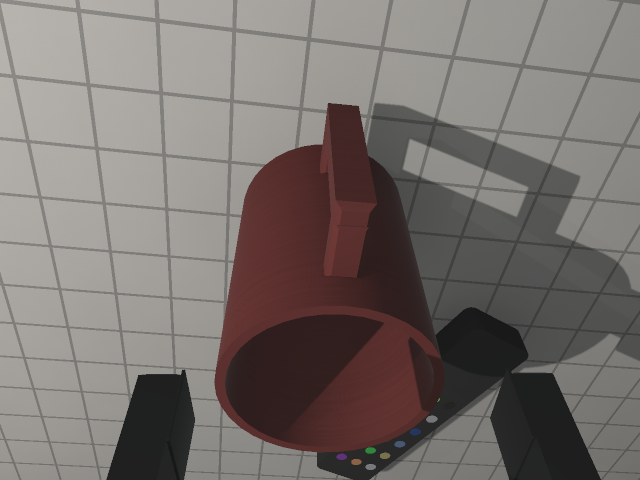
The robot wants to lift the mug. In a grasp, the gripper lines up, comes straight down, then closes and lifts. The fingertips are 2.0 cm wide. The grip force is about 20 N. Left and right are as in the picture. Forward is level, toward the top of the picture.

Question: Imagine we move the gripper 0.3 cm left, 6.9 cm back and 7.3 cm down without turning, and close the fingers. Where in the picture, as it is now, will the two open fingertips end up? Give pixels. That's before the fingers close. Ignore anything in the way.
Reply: [236, 355] and [412, 354]

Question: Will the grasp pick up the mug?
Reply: No
